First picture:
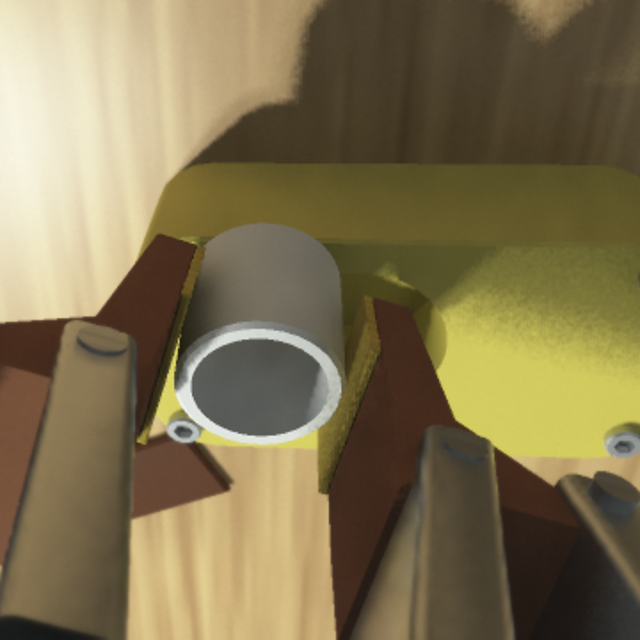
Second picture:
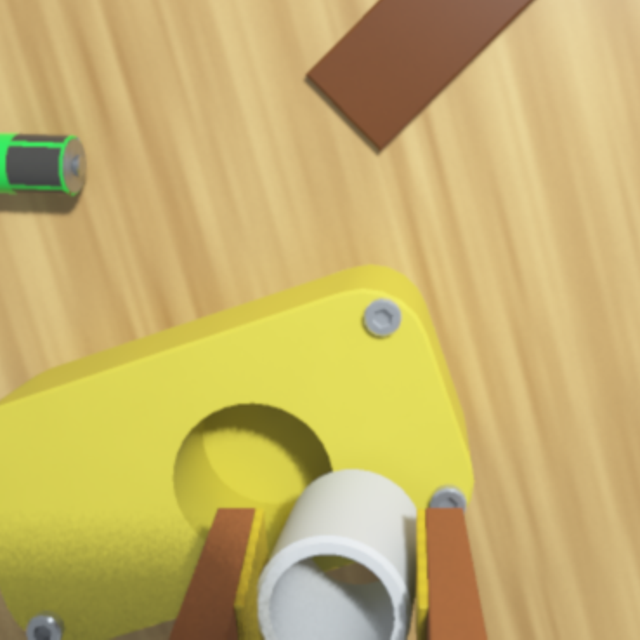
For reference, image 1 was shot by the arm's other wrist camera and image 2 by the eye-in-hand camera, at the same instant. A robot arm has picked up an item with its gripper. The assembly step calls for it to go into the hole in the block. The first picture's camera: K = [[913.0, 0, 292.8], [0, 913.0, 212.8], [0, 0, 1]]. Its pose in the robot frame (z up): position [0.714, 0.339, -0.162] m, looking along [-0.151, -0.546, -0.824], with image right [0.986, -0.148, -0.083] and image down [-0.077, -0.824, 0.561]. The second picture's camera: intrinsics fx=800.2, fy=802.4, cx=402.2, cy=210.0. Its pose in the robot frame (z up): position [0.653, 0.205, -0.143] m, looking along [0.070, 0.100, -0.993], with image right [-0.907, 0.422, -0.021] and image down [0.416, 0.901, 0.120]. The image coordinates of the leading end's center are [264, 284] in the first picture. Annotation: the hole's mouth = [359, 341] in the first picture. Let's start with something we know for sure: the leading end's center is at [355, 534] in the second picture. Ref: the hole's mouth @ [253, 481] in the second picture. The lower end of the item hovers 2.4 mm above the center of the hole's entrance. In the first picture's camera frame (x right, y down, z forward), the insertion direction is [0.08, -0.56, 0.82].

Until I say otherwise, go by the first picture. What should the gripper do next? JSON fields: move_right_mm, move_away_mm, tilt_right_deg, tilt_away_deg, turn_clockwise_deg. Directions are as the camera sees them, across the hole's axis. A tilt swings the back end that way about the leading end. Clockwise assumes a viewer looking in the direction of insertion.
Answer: {"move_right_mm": 14.6, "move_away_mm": 11.0, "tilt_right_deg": -5, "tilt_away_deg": -1, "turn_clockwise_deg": 0}
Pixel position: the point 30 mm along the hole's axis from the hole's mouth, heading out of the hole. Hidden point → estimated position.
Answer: [354, 505]
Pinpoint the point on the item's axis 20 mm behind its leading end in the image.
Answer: [260, 387]
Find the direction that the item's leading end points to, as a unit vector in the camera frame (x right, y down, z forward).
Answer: [0.00, -0.58, 0.82]
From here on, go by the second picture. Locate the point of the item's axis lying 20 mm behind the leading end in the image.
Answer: [332, 612]
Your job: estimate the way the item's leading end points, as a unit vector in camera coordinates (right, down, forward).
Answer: [0.10, -0.13, 0.99]
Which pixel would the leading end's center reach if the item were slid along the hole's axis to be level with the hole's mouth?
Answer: [356, 526]
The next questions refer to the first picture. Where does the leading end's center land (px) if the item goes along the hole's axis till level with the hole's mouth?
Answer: [266, 274]
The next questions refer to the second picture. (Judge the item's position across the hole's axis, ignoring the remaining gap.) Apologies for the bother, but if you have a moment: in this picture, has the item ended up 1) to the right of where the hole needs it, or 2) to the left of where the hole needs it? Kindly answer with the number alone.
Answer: 1
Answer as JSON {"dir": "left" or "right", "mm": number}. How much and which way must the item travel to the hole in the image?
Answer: {"dir": "left", "mm": 18.1}
